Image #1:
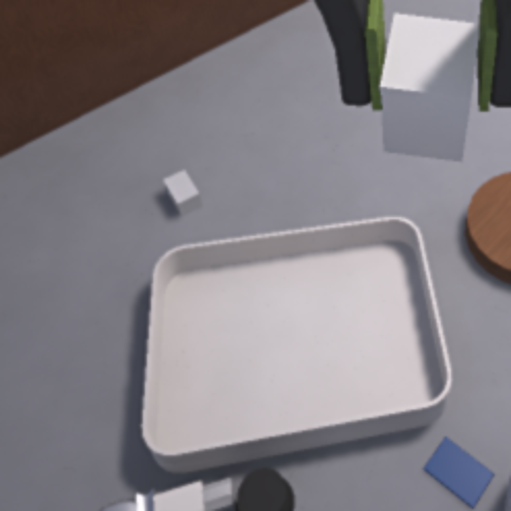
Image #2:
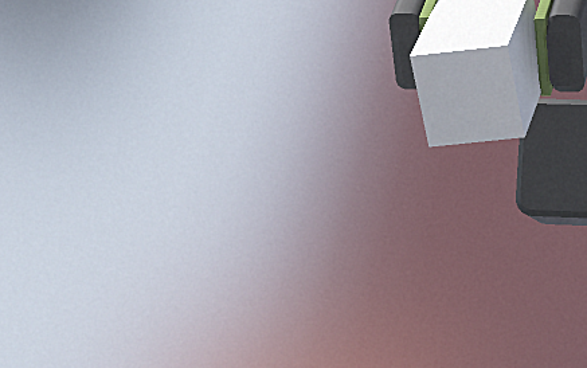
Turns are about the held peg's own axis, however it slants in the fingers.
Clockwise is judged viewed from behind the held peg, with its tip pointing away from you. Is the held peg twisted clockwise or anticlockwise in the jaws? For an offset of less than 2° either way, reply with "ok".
Clockwise

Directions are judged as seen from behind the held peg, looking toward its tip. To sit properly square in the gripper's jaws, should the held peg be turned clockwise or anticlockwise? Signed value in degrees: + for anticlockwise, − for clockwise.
7

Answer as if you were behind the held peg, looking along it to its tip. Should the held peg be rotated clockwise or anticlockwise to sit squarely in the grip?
Anticlockwise
